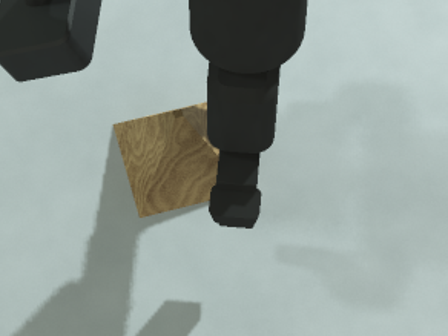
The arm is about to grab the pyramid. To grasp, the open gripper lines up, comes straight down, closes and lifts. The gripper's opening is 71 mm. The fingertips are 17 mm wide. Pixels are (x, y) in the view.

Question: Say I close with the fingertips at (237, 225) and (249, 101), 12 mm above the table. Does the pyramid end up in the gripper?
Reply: No
